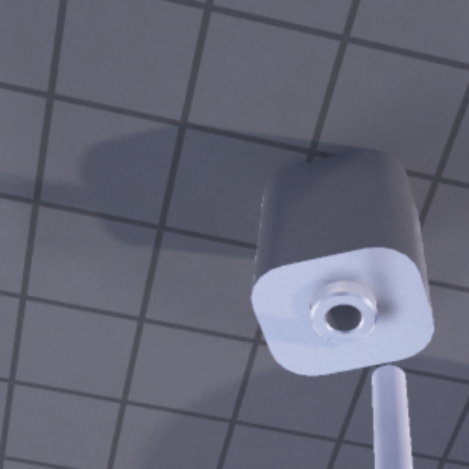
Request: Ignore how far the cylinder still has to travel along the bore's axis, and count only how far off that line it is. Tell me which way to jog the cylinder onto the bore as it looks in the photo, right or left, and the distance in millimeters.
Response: Left, 6.4 millimeters
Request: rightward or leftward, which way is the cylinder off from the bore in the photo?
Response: rightward
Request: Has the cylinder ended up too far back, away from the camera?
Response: Yes
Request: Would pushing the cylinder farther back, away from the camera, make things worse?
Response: Yes
